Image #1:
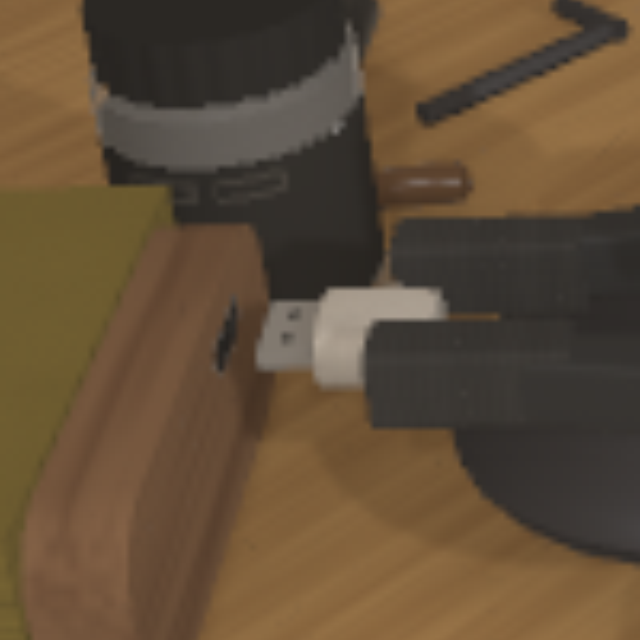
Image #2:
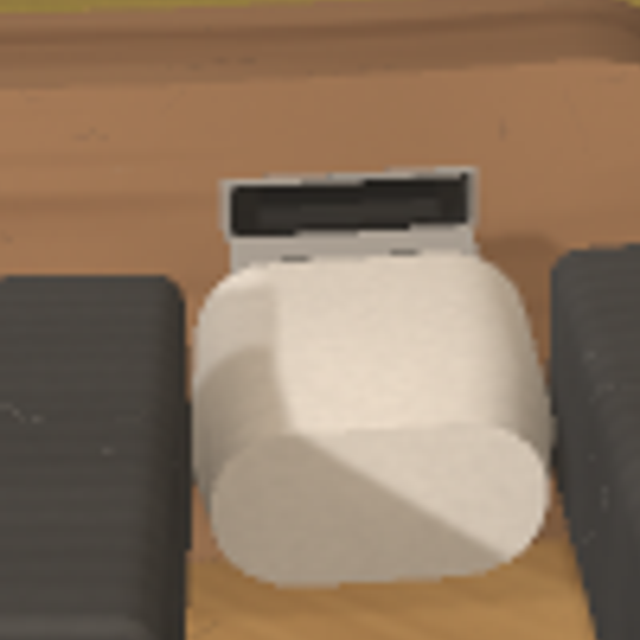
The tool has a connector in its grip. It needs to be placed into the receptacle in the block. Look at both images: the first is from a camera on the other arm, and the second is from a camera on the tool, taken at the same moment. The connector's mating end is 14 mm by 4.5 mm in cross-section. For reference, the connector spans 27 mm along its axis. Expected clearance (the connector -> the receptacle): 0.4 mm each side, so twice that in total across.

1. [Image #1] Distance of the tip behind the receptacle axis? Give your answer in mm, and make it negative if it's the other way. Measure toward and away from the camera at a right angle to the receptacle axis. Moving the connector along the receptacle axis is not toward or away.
-0.1
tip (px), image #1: [265, 338]
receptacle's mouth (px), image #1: [226, 338]
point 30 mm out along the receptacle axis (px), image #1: [418, 334]
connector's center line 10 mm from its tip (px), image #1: [329, 337]
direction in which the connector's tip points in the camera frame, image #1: [-0.99, 0.05, 0.15]
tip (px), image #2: [351, 264]
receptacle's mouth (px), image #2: [350, 218]
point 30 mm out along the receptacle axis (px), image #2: [378, 473]
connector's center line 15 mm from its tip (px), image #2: [366, 387]
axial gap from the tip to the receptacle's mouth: 6.2 mm
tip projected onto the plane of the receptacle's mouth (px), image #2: [347, 220]
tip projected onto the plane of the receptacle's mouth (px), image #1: [226, 339]
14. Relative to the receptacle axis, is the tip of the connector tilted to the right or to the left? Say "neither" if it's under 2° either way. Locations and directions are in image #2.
neither
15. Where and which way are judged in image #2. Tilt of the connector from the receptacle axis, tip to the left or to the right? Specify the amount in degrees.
0°
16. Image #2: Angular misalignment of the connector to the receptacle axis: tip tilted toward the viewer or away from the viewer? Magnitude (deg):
0°
